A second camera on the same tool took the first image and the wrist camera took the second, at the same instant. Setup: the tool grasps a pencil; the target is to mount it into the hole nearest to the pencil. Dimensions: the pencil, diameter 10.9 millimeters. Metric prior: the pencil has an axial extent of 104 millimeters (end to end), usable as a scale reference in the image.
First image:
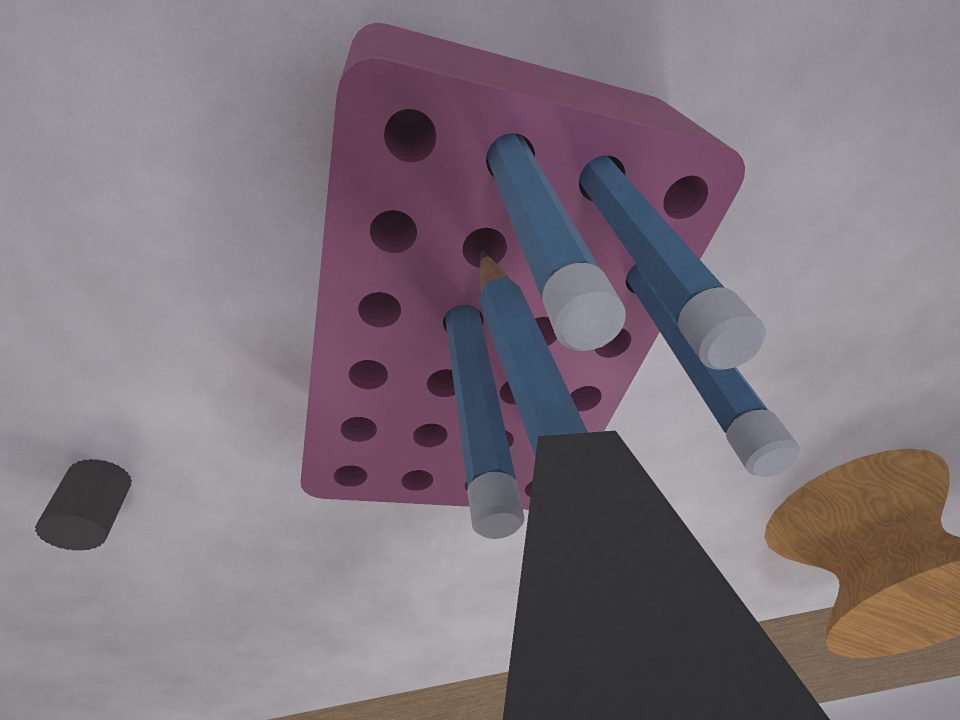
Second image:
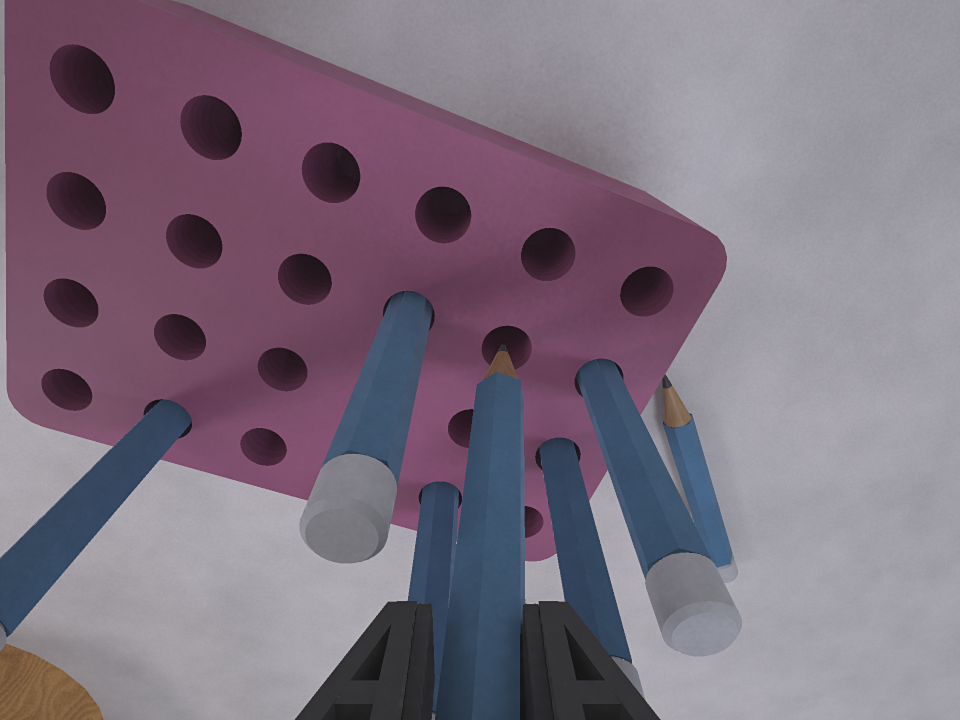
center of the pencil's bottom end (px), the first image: x=482, y=252
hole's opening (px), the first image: x=484, y=248
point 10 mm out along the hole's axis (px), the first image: x=489, y=266
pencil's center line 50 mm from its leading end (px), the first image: x=533, y=375
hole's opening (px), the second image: x=506, y=348
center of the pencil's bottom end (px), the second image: x=503, y=346
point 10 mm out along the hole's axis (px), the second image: x=508, y=367
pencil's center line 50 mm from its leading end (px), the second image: x=494, y=494
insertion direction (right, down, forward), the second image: [0.00, -0.44, 0.90]
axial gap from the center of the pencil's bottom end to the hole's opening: 0.2 mm
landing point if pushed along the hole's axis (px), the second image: x=503, y=345
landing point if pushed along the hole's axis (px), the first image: x=482, y=251

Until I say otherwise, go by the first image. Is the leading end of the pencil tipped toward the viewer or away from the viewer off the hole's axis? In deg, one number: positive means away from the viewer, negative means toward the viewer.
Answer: -5

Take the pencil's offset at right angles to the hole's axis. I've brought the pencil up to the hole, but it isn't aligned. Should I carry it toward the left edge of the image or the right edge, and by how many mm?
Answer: The right edge, 0.9 mm

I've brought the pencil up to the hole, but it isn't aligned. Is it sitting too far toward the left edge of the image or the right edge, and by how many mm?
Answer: The left edge, 0.9 mm

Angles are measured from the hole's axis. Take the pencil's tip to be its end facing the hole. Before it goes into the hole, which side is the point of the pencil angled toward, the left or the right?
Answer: It's angled toward the left.

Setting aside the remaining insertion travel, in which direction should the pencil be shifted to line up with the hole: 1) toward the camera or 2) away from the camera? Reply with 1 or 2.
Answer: 1

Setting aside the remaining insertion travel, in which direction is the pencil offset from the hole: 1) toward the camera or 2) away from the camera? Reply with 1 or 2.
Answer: 2

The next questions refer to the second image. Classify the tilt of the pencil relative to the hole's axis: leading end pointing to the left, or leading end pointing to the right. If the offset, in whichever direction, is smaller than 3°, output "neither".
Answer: right

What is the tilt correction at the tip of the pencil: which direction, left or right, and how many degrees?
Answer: Left, 4°
